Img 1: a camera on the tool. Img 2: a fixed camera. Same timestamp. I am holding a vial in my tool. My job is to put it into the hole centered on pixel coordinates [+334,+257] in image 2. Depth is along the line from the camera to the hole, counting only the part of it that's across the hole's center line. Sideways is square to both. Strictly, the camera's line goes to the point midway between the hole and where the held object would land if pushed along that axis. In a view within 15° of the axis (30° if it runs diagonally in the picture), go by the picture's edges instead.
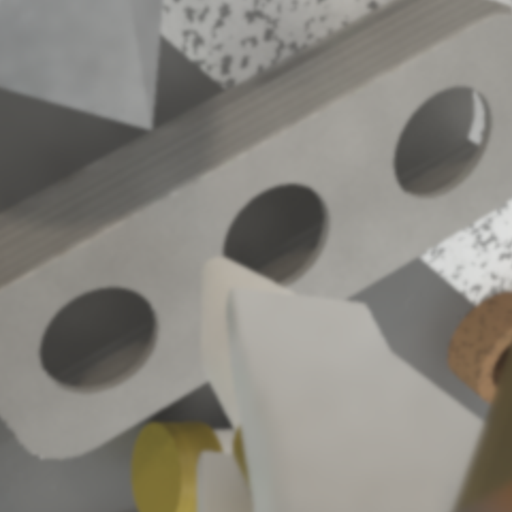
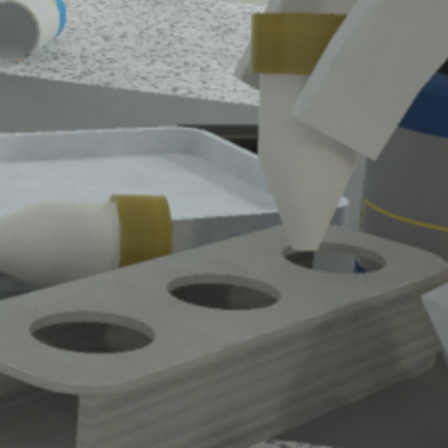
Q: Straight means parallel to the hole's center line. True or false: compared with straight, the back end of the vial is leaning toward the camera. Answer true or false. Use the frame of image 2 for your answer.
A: false
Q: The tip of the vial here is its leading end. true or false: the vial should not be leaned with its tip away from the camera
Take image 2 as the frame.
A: false
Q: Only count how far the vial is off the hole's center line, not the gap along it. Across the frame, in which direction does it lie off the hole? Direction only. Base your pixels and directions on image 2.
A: left
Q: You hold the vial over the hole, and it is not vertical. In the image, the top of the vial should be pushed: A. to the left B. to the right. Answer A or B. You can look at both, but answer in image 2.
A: B
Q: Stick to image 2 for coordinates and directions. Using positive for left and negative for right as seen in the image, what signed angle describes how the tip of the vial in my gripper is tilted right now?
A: -4.1°
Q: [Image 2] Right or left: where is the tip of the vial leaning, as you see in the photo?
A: right
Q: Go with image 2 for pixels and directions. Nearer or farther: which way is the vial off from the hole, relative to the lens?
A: Nearer
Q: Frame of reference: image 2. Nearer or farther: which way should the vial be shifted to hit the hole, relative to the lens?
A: Farther
